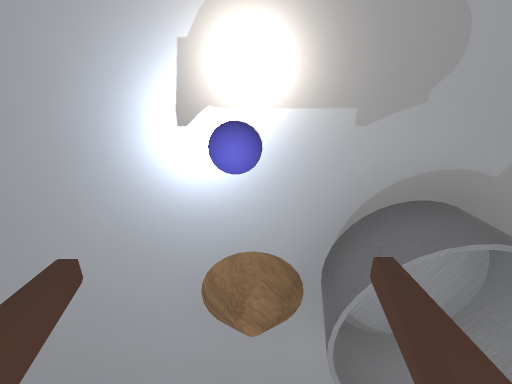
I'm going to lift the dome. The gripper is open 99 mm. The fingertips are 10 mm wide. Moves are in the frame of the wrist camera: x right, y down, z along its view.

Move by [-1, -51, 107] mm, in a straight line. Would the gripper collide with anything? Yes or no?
Yes

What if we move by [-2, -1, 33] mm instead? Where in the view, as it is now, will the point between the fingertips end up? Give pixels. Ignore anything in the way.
[227, 247]

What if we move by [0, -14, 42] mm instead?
[234, 215]
